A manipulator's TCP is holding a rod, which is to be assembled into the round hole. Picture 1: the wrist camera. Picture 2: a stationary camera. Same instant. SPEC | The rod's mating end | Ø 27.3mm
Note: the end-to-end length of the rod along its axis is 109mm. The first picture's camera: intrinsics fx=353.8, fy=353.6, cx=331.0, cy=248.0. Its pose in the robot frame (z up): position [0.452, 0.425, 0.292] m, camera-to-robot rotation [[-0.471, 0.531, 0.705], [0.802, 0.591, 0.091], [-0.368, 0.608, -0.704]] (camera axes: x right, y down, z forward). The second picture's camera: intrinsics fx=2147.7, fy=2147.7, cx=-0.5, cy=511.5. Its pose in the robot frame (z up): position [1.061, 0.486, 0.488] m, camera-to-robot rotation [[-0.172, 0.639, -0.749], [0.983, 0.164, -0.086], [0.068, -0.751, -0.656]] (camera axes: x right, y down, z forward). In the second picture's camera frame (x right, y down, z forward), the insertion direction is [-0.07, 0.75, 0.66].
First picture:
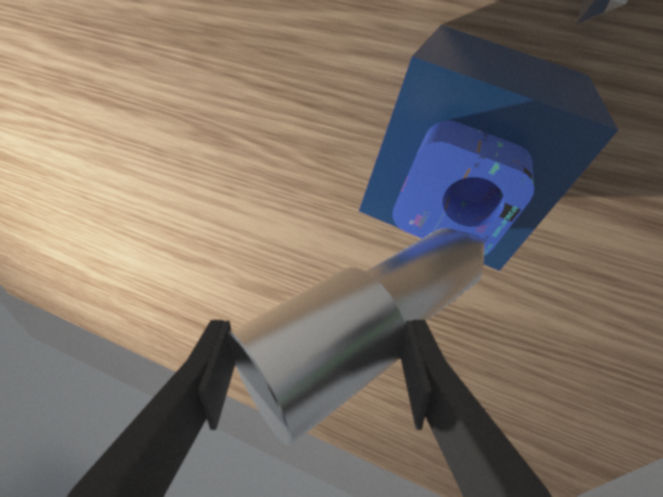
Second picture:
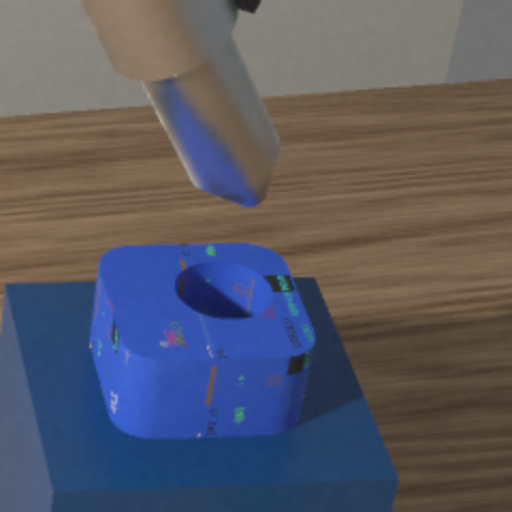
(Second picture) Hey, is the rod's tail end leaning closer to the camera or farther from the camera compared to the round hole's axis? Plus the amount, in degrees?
15° closer

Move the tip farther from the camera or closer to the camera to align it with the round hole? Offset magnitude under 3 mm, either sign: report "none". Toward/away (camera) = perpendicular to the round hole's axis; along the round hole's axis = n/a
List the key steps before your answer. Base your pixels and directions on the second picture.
The second picture: tip at (253, 196), round hole at (223, 290)
The first picture: tip at (475, 243), round hole at (472, 203)
Let g be the gap along the axis, d the offset away from the second picture's camera, and s the offset to the right in the second picture
s ≈ 3.8 mm
In the second picture it looks 27.6 mm out along the axis: 0.82 g + 0.57 d = 27.6
In the first picture it looks 17.2 mm out along the axis: 0.52 g - 0.69 d + 0.51 s = 17.2
Solving: g = 32.2 mm, d = 2.1 mm
Final answer: none

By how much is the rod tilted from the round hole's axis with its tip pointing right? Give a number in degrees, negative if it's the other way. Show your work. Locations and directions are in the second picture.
Tip at (253, 196)
50 mm back along its center line: (192, 71)
If it were straight, that would be at (279, 40)
The difference has a component of 81.3 px left
At about 3.71 px/mm, that's 81.3 / 3.71 = 21.9 mm
Its tail end leans asin(21.9 / 50) = 26° that way, so its tip points right
Final answer: 26

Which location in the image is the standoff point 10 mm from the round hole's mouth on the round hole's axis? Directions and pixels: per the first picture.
(470, 213)

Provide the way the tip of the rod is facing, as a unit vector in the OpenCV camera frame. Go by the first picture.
[0.78, -0.39, 0.48]

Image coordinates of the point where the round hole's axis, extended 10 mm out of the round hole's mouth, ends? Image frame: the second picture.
(228, 262)

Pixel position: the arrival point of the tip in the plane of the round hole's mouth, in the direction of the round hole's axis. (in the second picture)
(237, 288)

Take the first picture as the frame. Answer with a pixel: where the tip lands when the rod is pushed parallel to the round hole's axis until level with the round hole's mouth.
(480, 205)

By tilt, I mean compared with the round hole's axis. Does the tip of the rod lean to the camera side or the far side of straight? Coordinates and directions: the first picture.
It leans to the far side, by 6°.

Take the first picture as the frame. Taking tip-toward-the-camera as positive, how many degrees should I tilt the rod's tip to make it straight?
6 degrees
